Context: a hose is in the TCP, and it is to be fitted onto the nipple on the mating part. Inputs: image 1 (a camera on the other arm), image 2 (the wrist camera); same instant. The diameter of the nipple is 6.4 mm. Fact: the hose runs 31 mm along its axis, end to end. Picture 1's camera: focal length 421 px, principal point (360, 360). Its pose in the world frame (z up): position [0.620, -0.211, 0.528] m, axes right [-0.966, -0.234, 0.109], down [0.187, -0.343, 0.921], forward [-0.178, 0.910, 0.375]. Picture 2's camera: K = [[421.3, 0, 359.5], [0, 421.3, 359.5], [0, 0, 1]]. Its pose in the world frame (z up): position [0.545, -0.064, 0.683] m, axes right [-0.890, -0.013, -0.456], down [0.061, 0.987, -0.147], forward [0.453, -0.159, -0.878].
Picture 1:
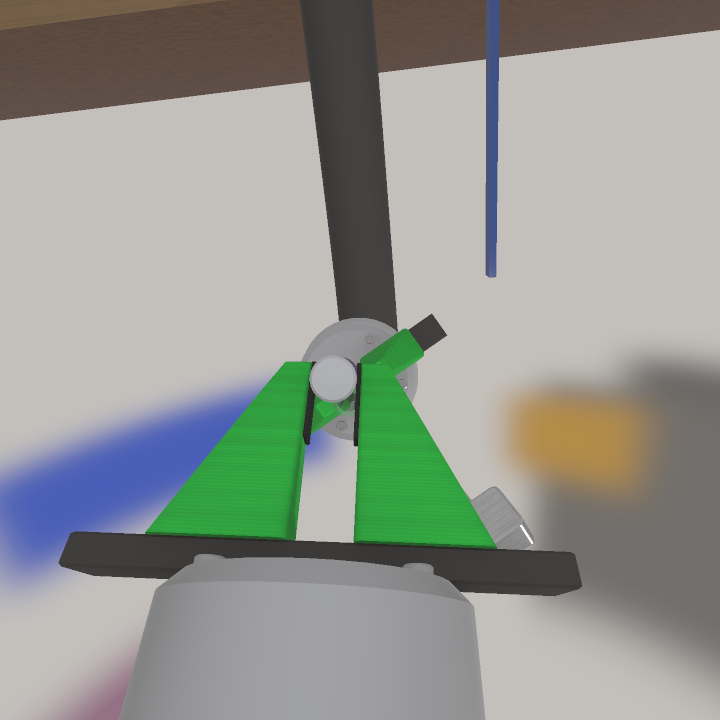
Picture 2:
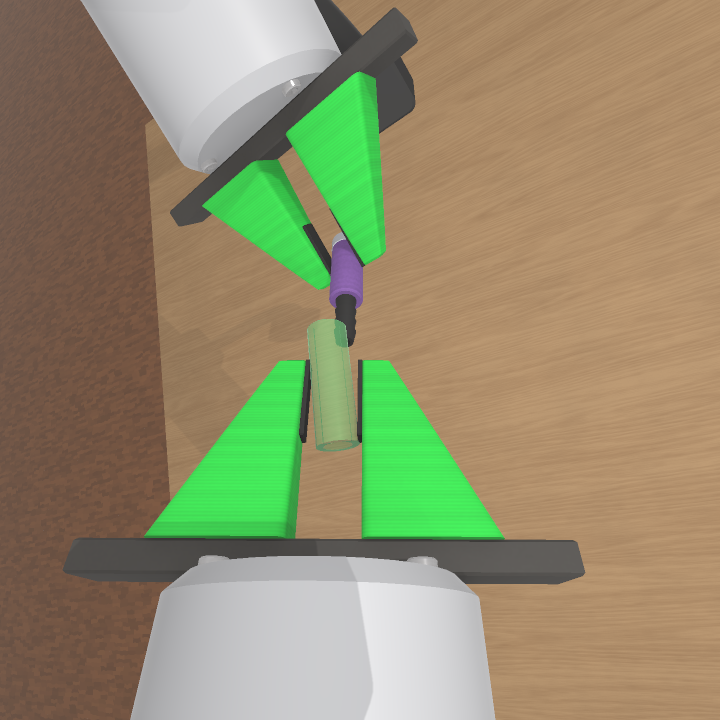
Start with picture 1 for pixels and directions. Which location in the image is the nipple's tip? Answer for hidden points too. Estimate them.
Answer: (343, 373)
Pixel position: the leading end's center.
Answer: (348, 401)
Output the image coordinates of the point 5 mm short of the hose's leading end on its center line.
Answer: (348, 397)
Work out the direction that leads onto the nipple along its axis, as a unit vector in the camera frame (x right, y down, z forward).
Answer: [-0.02, 0.00, -1.00]
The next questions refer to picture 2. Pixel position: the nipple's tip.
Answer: (344, 342)
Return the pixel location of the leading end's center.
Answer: (326, 328)
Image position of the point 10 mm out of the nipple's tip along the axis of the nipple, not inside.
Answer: (343, 372)
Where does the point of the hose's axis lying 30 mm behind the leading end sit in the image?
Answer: (337, 440)
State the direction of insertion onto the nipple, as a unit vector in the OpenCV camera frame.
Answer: [0.01, -0.83, 0.56]
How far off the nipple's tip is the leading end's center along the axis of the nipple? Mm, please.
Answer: 1.7 mm
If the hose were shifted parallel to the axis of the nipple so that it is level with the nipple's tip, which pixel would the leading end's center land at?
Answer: (326, 323)
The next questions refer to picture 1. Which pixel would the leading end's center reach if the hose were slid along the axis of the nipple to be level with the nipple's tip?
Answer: (347, 402)
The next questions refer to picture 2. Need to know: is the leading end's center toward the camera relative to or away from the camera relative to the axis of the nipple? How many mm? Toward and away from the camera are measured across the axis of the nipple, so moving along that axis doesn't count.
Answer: Toward, 8.0 mm
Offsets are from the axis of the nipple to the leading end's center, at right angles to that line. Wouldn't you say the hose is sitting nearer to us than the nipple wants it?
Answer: Yes
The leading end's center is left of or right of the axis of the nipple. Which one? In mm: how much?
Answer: Left, 5.1 mm
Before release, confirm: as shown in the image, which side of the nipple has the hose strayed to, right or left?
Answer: Left
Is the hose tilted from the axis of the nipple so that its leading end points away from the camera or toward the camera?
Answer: Toward
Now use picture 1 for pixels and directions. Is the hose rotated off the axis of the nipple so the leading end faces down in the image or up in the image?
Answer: Down
